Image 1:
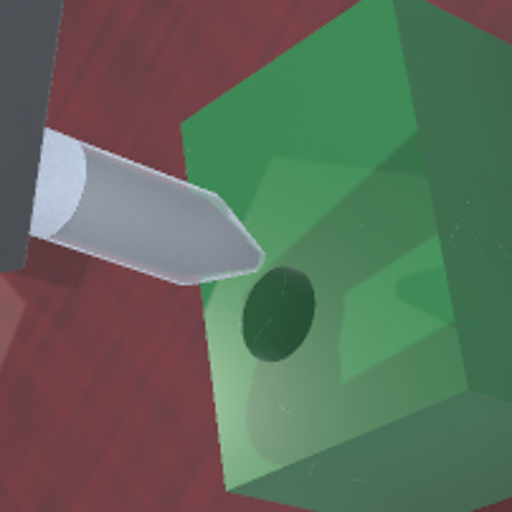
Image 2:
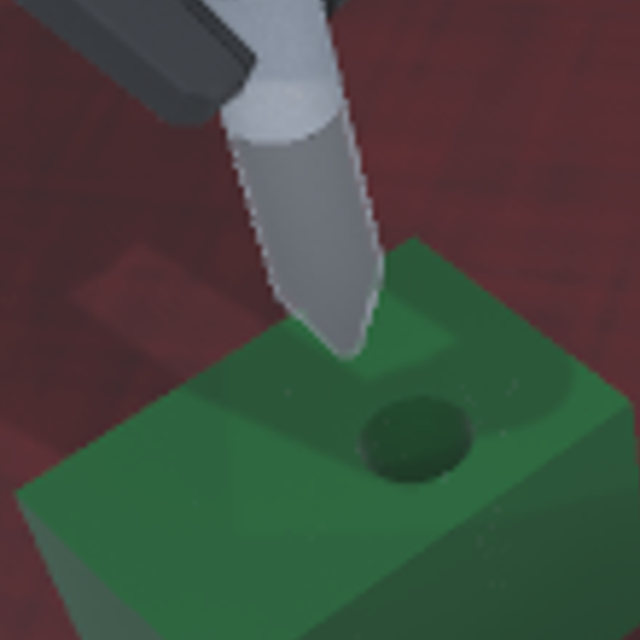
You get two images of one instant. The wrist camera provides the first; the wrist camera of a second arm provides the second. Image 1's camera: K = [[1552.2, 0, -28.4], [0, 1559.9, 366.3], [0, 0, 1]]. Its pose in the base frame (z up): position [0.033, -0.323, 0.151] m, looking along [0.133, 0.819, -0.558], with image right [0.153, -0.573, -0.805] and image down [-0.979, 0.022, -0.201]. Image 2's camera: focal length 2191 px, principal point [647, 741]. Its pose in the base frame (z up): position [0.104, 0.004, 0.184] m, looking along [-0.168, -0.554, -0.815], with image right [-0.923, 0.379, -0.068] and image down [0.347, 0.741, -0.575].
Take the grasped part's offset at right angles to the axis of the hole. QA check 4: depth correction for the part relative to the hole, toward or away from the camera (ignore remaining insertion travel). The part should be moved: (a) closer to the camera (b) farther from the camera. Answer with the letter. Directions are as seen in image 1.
b
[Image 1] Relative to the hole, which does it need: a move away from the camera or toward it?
away
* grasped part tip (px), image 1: [256, 260]
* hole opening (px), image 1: [277, 314]
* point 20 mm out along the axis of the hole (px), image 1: [170, 280]
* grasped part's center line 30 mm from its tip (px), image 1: [80, 197]
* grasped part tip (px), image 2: [347, 348]
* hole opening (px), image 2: [416, 439]
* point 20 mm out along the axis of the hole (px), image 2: [387, 312]
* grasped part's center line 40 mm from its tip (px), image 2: [269, 55]
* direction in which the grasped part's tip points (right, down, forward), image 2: [0.08, 0.57, 0.82]
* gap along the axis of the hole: 1.11 cm
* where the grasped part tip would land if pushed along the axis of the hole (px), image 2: [364, 416]
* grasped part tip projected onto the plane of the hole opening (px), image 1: [314, 280]
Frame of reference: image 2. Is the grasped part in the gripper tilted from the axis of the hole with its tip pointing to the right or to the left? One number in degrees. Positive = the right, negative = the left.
0.8
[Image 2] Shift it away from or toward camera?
Toward
